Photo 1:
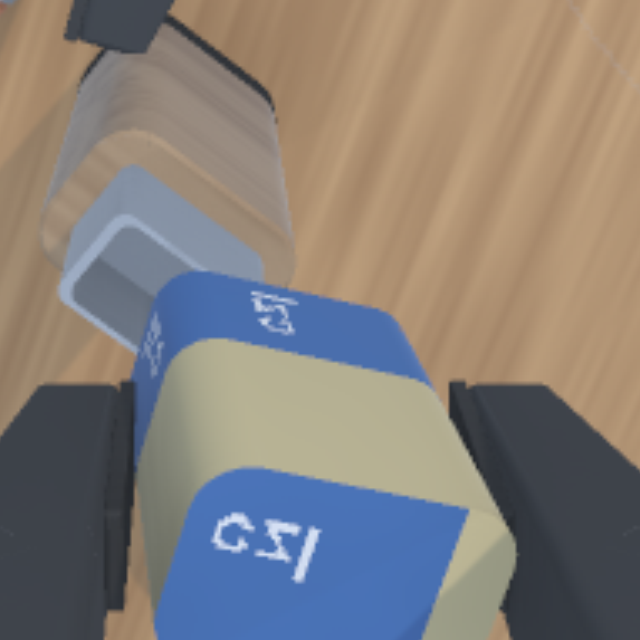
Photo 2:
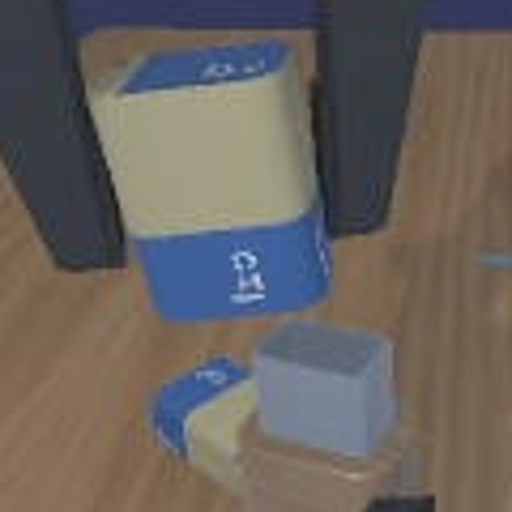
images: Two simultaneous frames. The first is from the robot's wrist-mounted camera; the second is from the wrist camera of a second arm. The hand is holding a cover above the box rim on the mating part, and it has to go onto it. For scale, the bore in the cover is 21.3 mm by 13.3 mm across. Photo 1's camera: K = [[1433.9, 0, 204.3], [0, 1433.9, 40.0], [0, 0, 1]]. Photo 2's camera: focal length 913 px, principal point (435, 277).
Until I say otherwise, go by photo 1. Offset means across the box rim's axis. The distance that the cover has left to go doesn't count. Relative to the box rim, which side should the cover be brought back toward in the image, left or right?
Left

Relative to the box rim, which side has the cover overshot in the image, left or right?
Right

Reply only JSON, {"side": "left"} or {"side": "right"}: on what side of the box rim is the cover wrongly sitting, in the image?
{"side": "right"}

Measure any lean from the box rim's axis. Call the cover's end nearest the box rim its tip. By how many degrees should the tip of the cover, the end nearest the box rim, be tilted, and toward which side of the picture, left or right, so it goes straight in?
6.4° to the right

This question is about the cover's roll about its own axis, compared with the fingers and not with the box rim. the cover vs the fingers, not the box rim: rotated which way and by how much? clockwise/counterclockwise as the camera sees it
clockwise, 16.2°

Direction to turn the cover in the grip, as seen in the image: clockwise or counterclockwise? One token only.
counterclockwise

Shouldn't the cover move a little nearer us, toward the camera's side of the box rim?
Yes

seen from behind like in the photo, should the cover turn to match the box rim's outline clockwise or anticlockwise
clockwise
